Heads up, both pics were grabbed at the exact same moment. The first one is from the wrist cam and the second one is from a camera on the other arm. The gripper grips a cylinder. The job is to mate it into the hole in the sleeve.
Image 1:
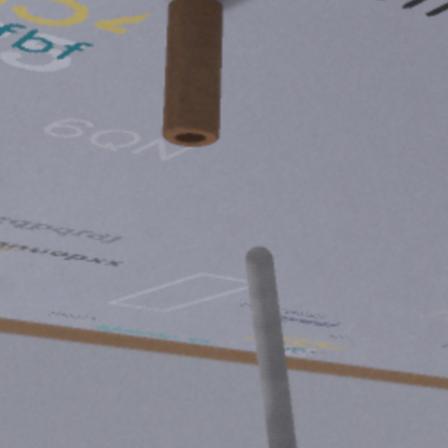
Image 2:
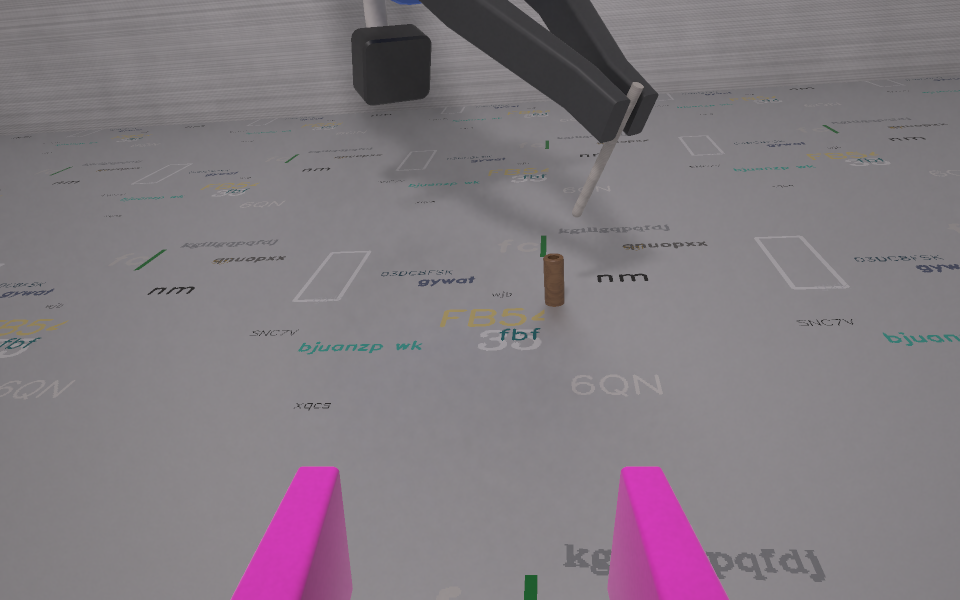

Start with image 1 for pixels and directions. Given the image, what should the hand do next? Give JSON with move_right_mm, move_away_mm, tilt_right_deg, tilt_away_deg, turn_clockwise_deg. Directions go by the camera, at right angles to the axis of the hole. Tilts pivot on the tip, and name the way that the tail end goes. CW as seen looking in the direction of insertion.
{"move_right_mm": -10.5, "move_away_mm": -1.4, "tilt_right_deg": -9, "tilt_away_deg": -26, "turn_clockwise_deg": 0}
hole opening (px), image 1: x=190, y=138
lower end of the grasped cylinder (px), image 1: x=257, y=246
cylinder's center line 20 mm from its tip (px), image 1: x=273, y=374
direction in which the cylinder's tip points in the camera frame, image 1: [-0.13, -0.98, -0.15]
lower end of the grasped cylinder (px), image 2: x=575, y=216
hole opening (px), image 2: x=553, y=256
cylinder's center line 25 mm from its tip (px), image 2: x=598, y=168
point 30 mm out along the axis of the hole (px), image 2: x=551, y=189
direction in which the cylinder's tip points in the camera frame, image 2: [-0.26, 0.67, 0.69]
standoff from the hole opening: 16.3 mm
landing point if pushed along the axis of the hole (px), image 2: x=575, y=252
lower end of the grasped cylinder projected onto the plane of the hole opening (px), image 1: x=259, y=143

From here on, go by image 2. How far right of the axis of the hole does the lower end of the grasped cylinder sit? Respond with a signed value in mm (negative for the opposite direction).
9.5

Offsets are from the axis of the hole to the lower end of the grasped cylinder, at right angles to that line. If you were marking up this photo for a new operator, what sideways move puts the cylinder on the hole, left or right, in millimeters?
Left, 9.5 mm
